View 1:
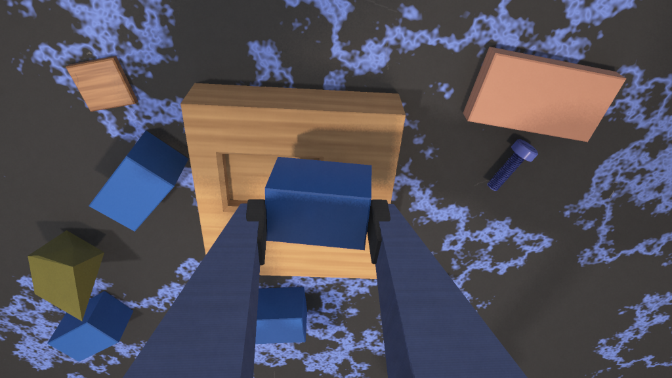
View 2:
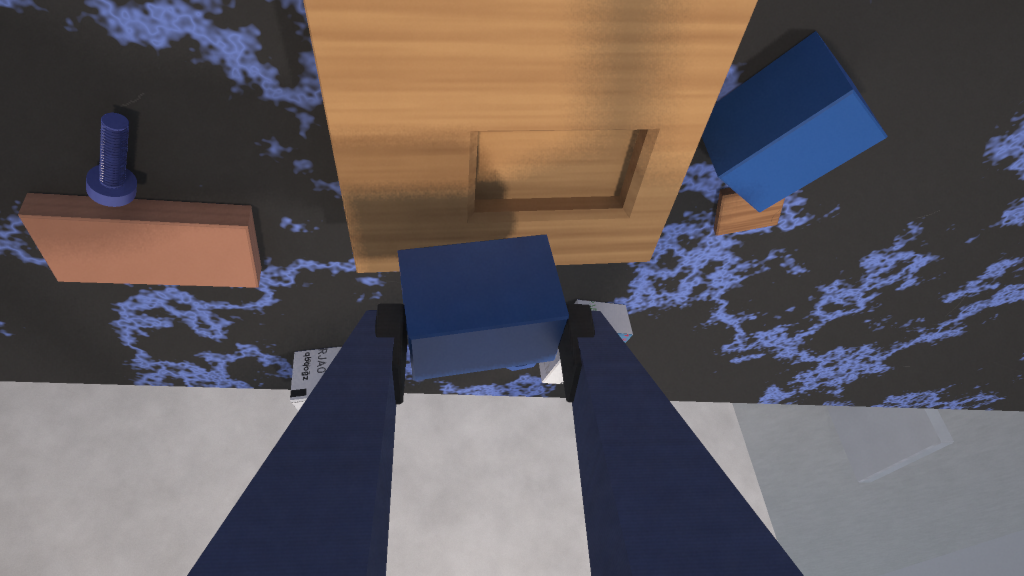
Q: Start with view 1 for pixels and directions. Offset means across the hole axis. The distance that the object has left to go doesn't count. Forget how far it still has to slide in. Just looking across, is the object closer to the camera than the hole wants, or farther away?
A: closer

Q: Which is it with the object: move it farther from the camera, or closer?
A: Move it farther from the camera, 15.3 mm.

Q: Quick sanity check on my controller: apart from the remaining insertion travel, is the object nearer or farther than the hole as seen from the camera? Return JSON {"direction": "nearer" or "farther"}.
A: {"direction": "nearer"}

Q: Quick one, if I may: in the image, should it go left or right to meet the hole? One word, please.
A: left

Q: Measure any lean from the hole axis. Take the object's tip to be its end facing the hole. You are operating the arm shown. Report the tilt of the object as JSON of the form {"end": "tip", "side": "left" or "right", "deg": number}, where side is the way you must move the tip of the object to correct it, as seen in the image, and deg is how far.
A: {"end": "tip", "side": "left", "deg": 6}

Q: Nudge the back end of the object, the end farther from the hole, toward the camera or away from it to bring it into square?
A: Away from it

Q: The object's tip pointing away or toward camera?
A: away

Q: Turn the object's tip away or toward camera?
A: toward
